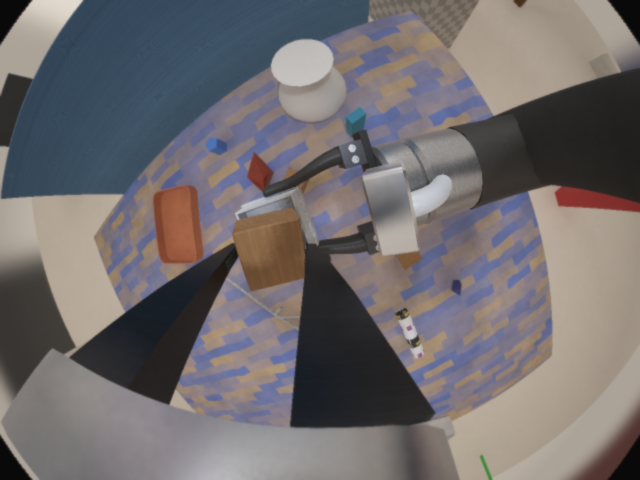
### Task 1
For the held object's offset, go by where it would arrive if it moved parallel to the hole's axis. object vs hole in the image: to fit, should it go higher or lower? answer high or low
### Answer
high
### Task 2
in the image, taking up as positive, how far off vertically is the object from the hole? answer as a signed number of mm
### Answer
-2 mm
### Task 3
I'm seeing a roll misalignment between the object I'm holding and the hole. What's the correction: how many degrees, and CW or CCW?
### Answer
9° CCW
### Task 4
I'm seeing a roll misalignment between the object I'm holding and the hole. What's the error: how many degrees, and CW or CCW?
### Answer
9° CW
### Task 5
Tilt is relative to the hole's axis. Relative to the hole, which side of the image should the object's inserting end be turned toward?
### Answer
Right
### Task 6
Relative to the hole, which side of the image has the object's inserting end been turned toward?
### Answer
Left
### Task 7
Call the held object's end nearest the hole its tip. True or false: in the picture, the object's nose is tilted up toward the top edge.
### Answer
False
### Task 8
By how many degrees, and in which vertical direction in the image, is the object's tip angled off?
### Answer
2° down
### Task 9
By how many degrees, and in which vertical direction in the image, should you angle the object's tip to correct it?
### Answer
2° up
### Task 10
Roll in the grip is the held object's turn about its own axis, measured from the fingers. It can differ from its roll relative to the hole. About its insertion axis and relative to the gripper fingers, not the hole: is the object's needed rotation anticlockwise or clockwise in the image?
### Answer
clockwise
